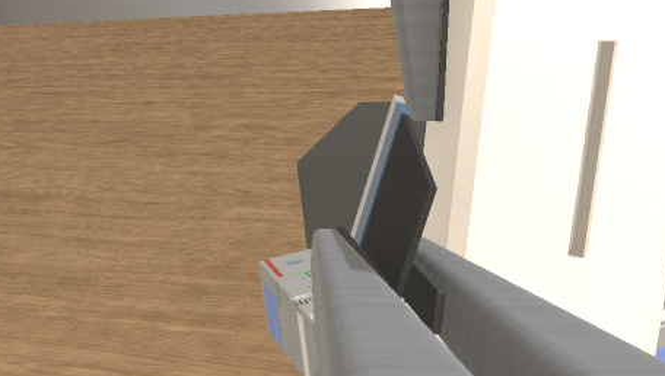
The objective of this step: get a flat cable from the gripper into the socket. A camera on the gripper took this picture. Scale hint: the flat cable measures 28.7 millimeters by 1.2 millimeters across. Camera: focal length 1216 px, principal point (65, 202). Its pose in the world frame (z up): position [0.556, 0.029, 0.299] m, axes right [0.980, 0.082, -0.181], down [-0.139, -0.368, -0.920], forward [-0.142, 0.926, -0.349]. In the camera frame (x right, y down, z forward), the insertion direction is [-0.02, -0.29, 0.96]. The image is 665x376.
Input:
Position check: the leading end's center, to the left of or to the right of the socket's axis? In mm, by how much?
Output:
30 mm left
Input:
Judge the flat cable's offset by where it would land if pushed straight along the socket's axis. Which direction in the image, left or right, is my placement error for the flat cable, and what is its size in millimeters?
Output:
Left, 30 mm
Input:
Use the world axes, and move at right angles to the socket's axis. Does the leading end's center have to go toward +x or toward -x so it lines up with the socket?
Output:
+x
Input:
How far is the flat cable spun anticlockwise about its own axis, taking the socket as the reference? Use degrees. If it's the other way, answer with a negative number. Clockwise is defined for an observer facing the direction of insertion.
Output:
-11
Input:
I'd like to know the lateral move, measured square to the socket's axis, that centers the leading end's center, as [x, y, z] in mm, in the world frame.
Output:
[30.3, 3.5, 0.2]
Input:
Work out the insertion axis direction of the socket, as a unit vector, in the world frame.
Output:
[-0.11, 0.99, -0.06]
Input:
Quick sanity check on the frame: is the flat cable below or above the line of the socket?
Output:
Below
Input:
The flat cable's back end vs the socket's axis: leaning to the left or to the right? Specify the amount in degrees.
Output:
11° left
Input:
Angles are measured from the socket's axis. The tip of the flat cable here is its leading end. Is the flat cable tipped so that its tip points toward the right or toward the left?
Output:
Its tip points toward the right.
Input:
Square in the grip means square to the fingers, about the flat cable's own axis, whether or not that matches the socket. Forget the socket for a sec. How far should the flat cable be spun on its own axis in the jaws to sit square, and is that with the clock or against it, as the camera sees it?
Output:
10 degrees against the clock
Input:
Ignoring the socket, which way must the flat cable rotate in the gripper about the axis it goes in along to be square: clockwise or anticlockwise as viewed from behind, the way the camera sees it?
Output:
anticlockwise
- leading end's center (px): (366, 197)
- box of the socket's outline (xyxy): [568, 42, 616, 258]
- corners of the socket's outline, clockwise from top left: (599, 42), (616, 42), (584, 258), (568, 258)
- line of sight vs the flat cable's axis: 18°
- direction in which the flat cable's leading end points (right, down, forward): [0.17, -0.31, 0.94]
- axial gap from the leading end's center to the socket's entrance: 1 mm
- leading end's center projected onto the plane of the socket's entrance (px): (364, 195)
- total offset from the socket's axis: 30 mm
